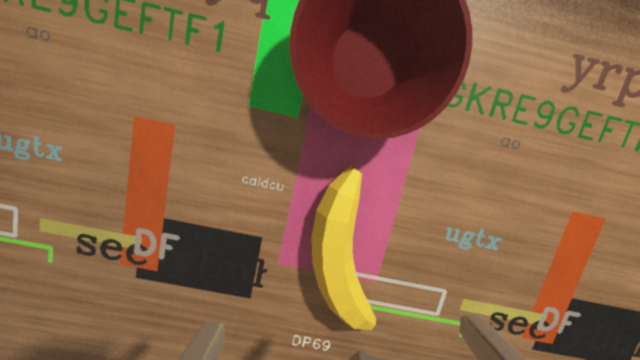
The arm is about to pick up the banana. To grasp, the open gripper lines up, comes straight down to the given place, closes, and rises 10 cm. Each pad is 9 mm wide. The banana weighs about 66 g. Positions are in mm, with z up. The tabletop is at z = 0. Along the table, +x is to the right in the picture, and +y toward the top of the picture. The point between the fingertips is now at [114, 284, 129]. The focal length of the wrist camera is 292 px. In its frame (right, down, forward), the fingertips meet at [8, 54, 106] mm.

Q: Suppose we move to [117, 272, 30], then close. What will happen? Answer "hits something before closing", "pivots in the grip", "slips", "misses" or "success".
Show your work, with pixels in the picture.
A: Open fingertips: [272, 246] and [394, 243]
Their height above the table: 30 mm
Way in: clear.
Between the pads: nothing. They close 3 mm short of it.
Answer: misses
